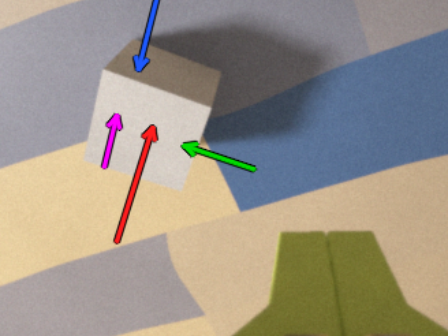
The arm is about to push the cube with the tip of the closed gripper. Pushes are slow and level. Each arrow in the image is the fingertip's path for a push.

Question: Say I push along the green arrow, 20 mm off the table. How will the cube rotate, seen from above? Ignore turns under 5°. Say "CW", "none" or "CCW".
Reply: CW
